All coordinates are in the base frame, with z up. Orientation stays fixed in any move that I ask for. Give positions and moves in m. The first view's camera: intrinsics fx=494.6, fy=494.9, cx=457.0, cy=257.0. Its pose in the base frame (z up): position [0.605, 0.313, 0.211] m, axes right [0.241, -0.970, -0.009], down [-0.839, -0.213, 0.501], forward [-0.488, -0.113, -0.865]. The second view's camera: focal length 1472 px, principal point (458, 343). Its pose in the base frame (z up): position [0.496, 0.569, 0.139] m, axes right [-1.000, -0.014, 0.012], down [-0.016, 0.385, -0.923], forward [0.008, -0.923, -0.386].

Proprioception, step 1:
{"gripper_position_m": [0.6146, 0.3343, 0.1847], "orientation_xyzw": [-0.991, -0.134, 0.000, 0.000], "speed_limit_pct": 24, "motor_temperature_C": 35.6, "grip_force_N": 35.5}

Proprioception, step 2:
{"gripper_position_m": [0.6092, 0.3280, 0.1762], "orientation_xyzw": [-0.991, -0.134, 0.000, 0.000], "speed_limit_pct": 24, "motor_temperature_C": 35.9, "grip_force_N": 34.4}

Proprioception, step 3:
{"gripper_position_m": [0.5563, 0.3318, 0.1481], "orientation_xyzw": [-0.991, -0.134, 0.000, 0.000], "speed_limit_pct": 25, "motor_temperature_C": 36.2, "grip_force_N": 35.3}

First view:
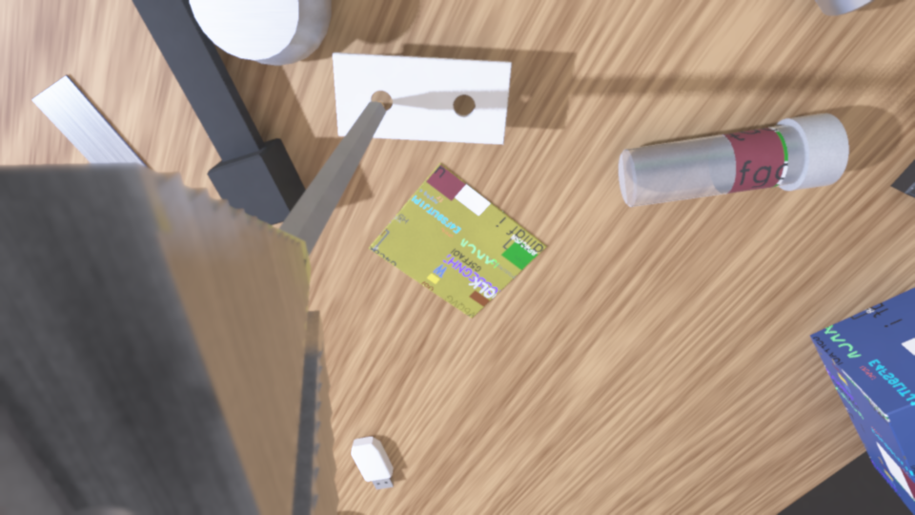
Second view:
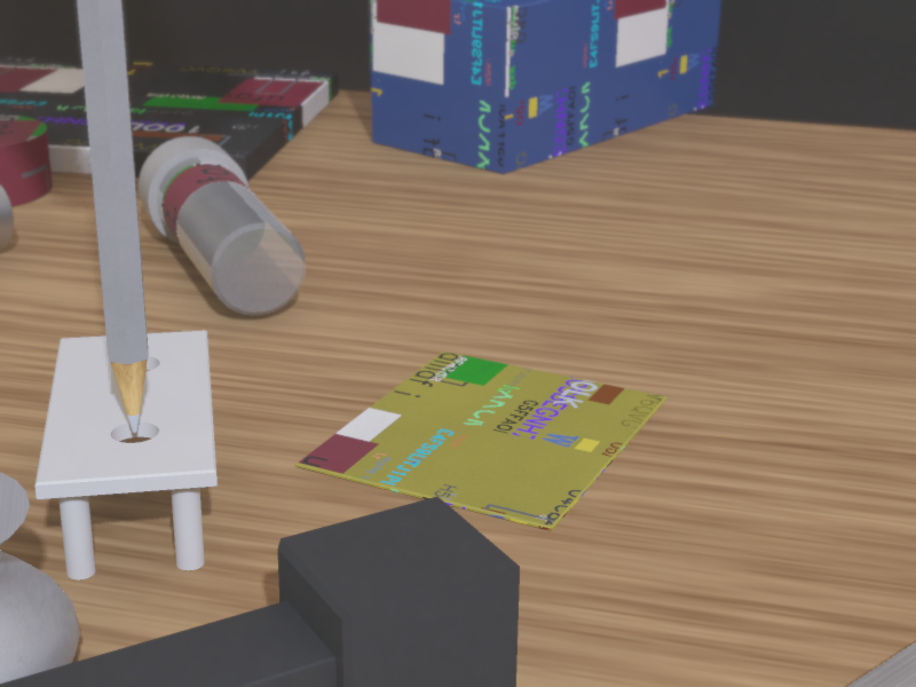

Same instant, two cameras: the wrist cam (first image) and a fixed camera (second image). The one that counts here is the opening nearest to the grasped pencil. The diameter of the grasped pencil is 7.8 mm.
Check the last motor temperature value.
36.2 C

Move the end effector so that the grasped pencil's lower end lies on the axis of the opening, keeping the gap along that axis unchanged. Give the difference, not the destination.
[0.0000, 0.0000, 0.0000]

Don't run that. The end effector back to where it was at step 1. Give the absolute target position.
[0.6146, 0.3343, 0.1847]
